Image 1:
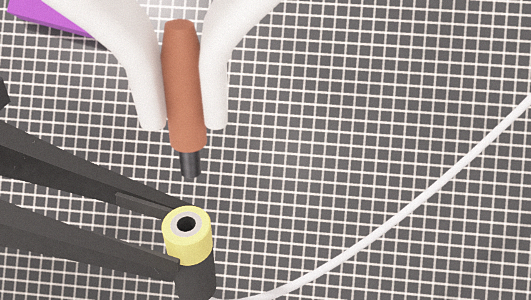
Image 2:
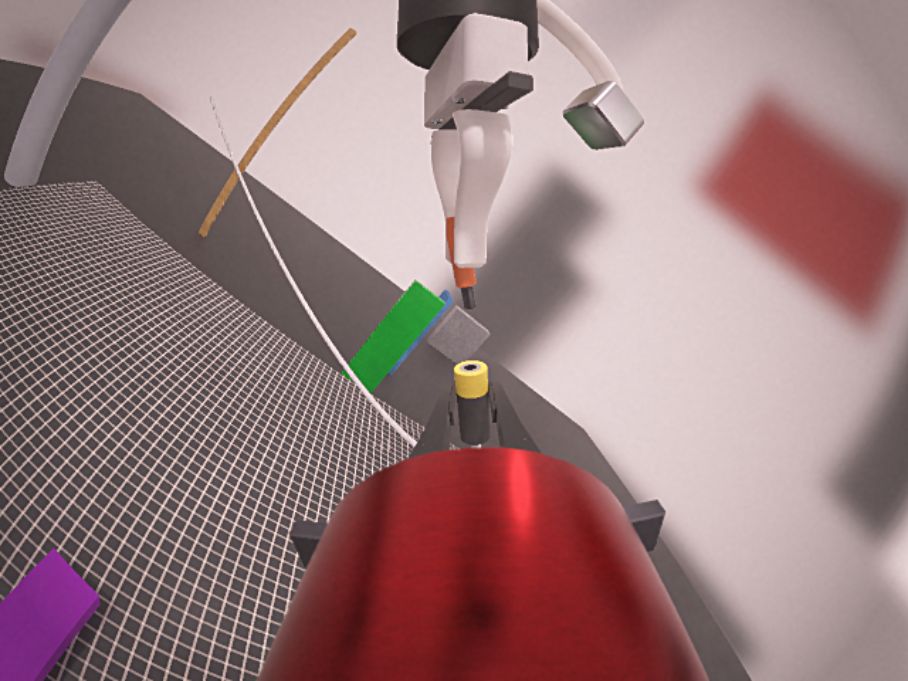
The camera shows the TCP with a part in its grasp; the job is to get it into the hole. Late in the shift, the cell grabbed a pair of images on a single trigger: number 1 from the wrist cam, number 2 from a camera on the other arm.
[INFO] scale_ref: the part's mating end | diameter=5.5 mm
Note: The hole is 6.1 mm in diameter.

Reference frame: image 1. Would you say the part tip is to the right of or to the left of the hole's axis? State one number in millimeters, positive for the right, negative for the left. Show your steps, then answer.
Leading end at (191, 173), hole at (186, 224)
Gap along the axis ≈ 27.0 mm
Pushed straight in, it lands at (198, 232)
Its miss has a component of 11.3 px to the right
Scale that way ≈ 3.24 px/mm
Offset = 11.3 / 3.24 = 3.5 mm
So: 3.5

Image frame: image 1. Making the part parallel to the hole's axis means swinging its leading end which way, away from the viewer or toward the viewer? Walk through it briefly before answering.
If it were straight, the part would be seen about 43° from end-on
It's seen about 49° from end-on
Its back end leans 49 - 43 = 6° away from the viewer, so its leading end points toward the viewer
So: away

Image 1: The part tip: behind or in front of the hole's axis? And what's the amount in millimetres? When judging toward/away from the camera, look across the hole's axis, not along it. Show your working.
Image 1: leading end at (191, 173), hole at (186, 224)
Image 2: leading end at (470, 308), hole at (470, 367)
Let g be the gap along the axis, d the offset away from image 1's camera, and s the offset to the right in image 1
s ≈ 3.5 mm
In image 1 it looks 12.9 mm out along the axis: 0.6 g + 0.8 d - 0.02 s = 12.9
In image 2 it looks 26.5 mm out along the axis: 0.9 g - 0.2 d + 0.38 s = 26.5
Solving: g = 27.1 mm, d = -4.1 mm
So: in front, 4.1 mm

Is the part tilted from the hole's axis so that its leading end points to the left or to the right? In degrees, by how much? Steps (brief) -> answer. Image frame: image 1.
Leading end at (191, 173)
30 mm back along its center line: (183, 73)
If it were straight, that would be at (178, 80)
The difference has a component of 5.6 px to the right
At about 4.58 px/mm, that's 5.6 / 4.58 = 1.2 mm
Its back end leans asin(1.2 / 30) = 2° that way, so its leading end points to the left
So: left, 2°
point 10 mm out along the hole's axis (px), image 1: (183, 204)
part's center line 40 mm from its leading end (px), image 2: (454, 219)
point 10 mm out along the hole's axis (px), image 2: (469, 347)
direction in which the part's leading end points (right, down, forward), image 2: [0.18, 0.91, 0.36]
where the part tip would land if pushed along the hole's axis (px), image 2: (474, 362)

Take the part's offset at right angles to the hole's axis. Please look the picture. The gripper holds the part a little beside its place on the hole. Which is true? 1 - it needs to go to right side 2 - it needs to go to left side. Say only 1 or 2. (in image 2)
2
